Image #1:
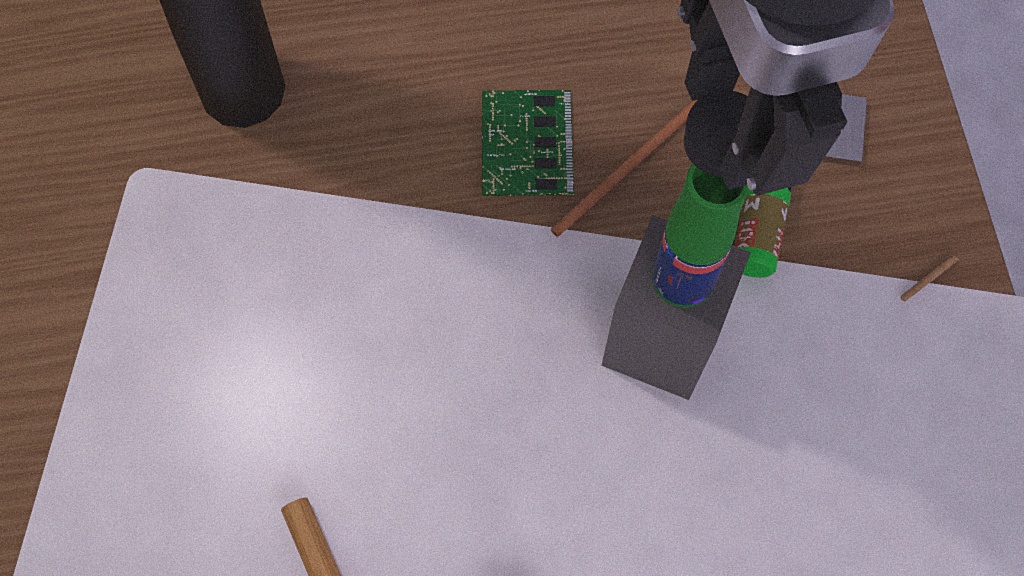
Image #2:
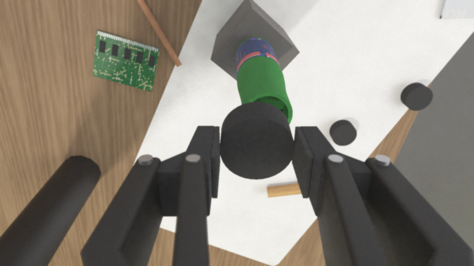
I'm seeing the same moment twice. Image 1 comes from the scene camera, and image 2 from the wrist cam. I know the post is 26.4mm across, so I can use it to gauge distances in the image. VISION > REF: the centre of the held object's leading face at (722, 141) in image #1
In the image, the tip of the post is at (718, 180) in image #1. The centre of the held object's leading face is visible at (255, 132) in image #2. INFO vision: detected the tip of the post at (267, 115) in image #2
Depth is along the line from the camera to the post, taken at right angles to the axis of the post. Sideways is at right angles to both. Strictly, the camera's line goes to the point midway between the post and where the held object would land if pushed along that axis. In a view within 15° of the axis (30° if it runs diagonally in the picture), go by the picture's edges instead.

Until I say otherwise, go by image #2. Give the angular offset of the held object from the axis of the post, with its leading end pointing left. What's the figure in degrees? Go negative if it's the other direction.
-1
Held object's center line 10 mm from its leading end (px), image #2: (256, 144)
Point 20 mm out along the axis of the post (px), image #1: (725, 159)
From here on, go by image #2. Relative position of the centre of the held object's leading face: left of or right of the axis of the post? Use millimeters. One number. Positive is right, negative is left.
-7
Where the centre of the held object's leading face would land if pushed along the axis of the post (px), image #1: (715, 164)
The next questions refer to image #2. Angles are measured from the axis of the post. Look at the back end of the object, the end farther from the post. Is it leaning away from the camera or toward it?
Away
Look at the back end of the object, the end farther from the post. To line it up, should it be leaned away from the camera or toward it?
Toward it
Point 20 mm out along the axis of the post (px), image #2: (271, 134)
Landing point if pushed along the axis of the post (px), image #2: (253, 113)
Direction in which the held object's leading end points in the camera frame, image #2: [0.00, -0.53, 0.85]
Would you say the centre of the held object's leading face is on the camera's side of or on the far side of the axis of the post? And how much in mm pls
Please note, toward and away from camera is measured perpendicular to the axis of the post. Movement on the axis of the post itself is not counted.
Camera's side, 3 mm
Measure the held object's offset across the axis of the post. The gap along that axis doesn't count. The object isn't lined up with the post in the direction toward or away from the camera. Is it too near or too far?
Too near
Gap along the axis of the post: 20 mm
